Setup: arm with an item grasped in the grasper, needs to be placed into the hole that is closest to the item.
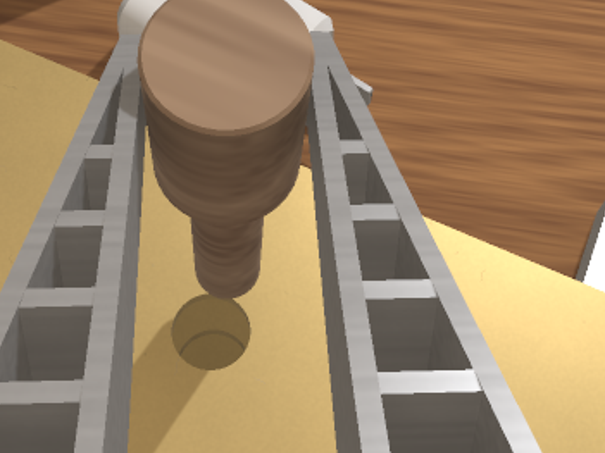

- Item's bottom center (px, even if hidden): [227, 269]
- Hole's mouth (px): [211, 331]
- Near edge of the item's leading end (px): [228, 294]
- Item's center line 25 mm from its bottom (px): [227, 218]
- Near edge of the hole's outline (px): [212, 370]
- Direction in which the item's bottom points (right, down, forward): [-0.03, 0.47, 0.88]
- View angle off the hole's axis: 18°
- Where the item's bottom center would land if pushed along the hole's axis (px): [227, 291]
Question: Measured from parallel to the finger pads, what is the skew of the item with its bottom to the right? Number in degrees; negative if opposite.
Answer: 0
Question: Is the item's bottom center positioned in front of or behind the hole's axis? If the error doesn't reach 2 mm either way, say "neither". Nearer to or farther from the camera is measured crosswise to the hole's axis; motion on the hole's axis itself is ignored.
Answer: Behind
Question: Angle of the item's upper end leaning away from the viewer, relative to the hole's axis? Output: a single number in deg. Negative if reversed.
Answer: -3
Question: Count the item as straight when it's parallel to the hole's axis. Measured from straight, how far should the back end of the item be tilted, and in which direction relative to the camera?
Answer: 3°, away from the camera
